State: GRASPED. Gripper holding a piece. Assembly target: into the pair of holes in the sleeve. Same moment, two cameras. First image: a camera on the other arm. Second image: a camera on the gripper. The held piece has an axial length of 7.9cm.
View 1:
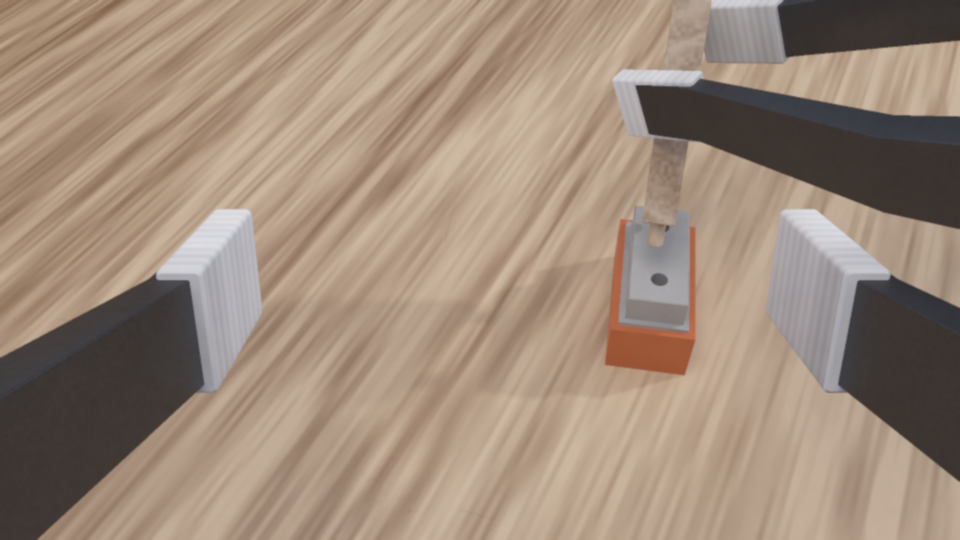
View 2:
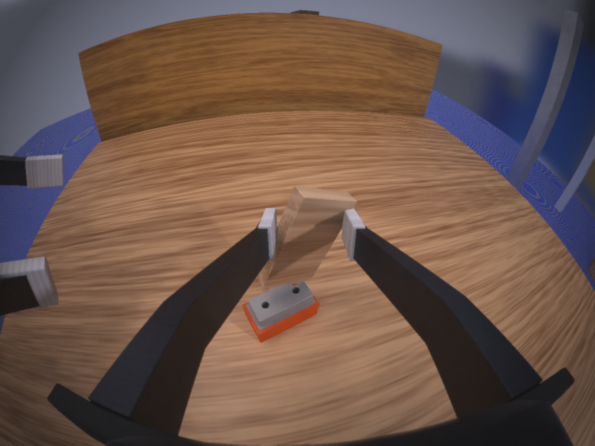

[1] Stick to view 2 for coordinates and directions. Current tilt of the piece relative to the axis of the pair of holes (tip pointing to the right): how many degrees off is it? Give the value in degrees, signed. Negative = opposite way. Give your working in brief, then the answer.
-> Tip at (280, 287)
50 mm back along its center line: (307, 234)
If it were straight, that would be at (279, 242)
The difference has a component of 28.8 px to the right
At about 1.76 px/mm, that's 28.8 / 1.76 = 16.4 mm
Its back end leans asin(16.4 / 50) = 19° that way, so its tip points to the left
So: -19
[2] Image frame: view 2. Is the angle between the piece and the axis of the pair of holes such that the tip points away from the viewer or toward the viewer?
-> Toward
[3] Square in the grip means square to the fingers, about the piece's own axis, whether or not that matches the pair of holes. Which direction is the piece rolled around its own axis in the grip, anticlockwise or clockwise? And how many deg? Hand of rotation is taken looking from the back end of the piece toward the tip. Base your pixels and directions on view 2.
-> Anticlockwise, 31°
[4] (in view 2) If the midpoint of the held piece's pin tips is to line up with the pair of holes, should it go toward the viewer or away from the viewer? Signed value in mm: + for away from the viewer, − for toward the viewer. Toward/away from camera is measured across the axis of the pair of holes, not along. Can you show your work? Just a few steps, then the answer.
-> View 2: tip at (280, 287), pair of holes at (280, 297)
View 1: tip at (656, 229), pair of holes at (660, 252)
Let g be the gap along the axis, d the offset away from view 2's camera, and s the offset to the right in view 2
s ≈ -0.3 mm
In view 2 it looks 7.1 mm out along the axis: 0.46 g + 0.89 d = 7.1
In view 1 it looks 7.3 mm out along the axis: 0.7 g + 0.25 d + 0.67 s = 7.3
Solving: g = 9.6 mm, d = 3.0 mm
So: -3.0
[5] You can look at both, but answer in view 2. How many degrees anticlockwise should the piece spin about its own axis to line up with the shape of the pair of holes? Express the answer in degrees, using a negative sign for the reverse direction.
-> 3
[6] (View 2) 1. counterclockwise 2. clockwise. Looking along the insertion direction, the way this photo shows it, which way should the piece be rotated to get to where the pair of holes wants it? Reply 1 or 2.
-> 1
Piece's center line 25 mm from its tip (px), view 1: (666, 160)
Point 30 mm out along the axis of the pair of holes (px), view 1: (674, 188)
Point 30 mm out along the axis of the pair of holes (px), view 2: (280, 276)
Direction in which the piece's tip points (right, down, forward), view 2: [-0.37, 0.78, 0.51]
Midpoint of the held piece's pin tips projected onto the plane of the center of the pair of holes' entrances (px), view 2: (280, 294)
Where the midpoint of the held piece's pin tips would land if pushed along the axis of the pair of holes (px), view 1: (652, 248)
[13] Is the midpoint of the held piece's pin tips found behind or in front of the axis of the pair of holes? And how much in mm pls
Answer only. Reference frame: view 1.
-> Behind, 0.9 mm
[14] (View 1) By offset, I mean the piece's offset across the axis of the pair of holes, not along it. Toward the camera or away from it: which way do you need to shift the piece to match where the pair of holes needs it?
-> Toward
